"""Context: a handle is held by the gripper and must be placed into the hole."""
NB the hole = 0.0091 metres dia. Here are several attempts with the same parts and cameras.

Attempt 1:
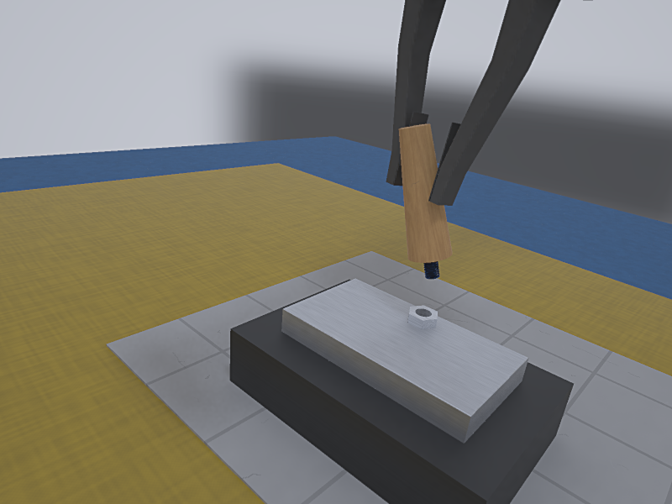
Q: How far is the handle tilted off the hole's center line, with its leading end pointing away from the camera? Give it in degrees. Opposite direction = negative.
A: -3

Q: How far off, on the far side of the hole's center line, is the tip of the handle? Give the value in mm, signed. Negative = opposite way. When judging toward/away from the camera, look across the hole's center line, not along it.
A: 0
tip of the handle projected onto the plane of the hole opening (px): [425, 312]
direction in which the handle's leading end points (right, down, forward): [0.17, 0.95, 0.27]

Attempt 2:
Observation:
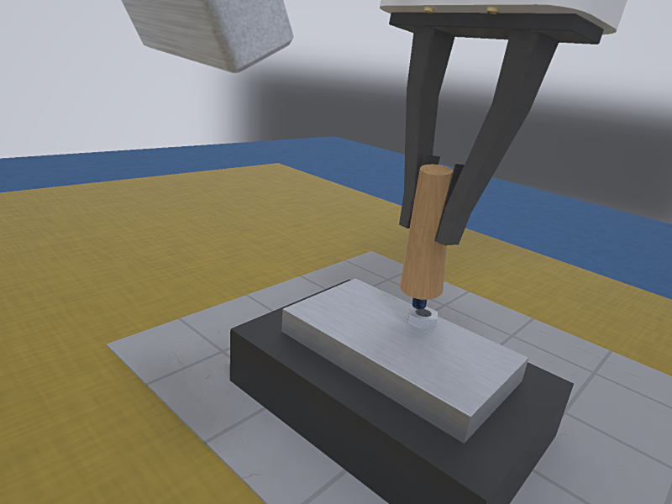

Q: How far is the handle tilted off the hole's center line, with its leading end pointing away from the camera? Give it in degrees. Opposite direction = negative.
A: 7

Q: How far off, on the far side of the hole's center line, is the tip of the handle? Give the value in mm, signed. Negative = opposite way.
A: 3
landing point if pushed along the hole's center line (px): [418, 309]
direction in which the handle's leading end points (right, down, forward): [-0.02, 0.87, 0.48]

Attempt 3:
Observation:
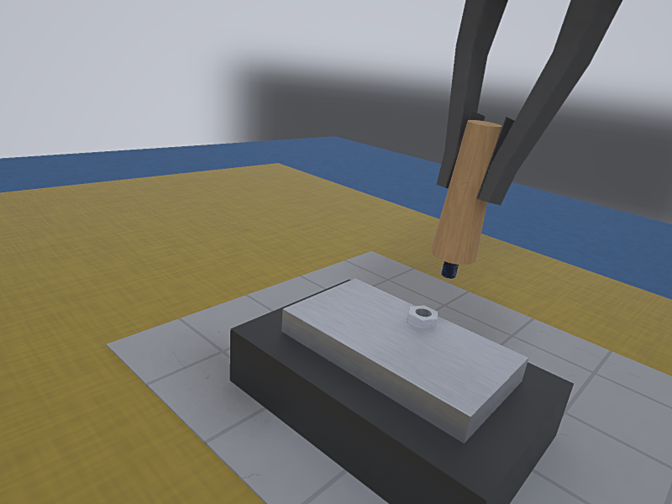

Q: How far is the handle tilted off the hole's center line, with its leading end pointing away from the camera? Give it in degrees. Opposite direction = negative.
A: 1

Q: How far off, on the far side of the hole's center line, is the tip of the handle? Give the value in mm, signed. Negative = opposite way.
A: -1
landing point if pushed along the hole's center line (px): [440, 316]
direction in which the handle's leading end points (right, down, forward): [-0.12, 0.91, 0.41]

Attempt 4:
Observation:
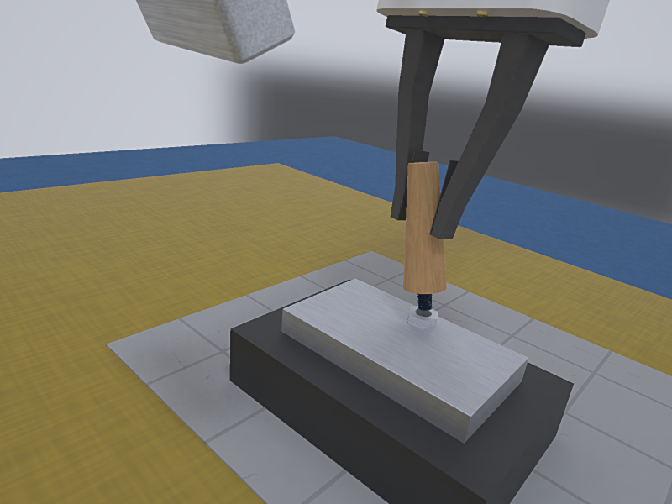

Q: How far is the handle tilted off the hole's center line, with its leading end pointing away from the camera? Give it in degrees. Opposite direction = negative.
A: -7

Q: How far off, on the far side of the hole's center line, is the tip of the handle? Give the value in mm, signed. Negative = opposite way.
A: 0
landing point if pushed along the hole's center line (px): [424, 312]
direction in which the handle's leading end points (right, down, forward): [0.05, 0.97, 0.22]

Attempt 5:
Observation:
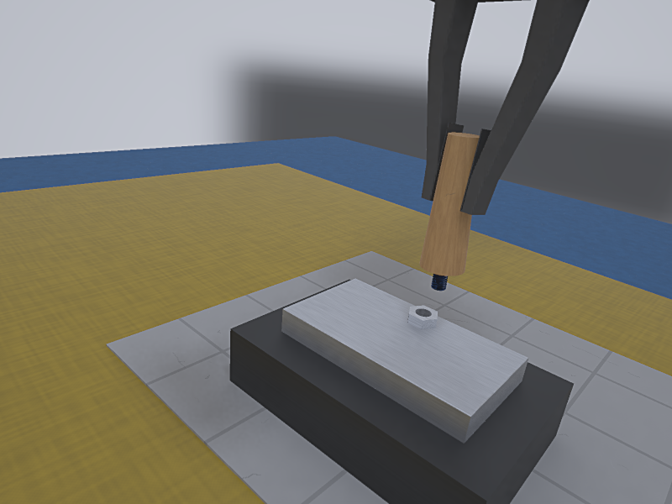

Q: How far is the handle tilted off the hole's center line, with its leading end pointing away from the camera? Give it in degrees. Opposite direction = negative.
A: -1

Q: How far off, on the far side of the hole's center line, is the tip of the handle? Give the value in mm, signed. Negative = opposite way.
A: -5
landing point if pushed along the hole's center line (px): [432, 318]
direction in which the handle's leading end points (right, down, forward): [-0.08, 0.93, 0.36]

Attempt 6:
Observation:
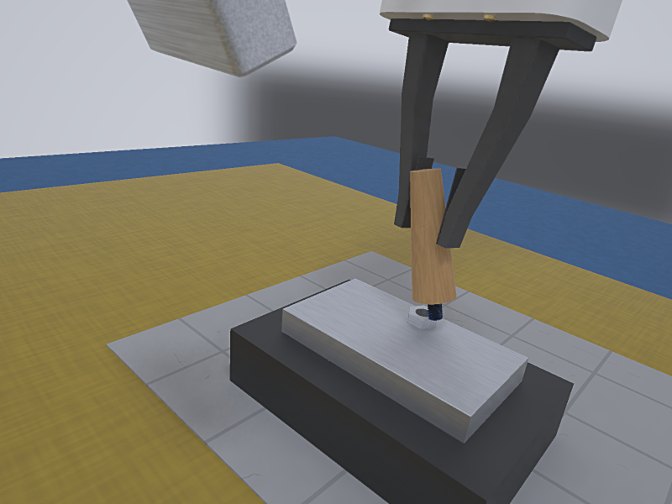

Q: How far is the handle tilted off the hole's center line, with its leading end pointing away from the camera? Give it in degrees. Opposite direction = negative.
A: -6

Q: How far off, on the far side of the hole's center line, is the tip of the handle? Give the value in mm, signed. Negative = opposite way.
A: -5
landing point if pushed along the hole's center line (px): [435, 320]
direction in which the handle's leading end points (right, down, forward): [0.11, 0.97, 0.22]

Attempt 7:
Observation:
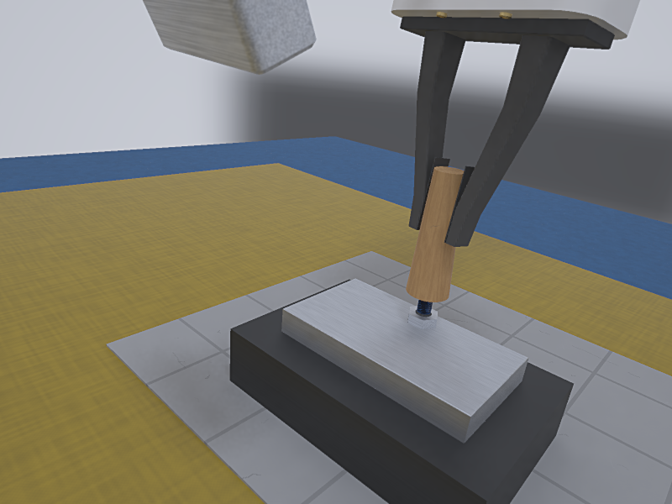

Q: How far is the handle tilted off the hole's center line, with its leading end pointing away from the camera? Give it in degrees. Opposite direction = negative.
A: 0

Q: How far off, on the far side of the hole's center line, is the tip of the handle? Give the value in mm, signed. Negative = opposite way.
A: 0
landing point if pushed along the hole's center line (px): [423, 312]
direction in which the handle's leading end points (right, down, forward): [-0.09, 0.92, 0.38]

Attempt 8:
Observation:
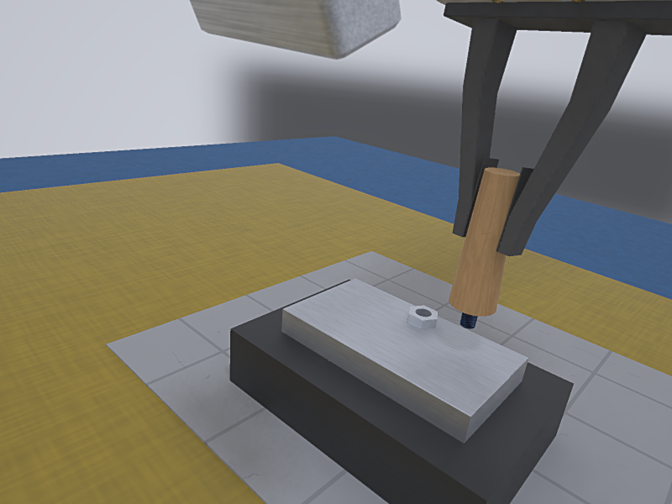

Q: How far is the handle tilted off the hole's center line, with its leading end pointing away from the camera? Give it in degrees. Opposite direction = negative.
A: 0

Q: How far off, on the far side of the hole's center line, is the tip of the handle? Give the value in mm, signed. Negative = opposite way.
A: -16
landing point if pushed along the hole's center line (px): [464, 336]
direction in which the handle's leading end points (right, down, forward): [-0.09, 0.92, 0.38]
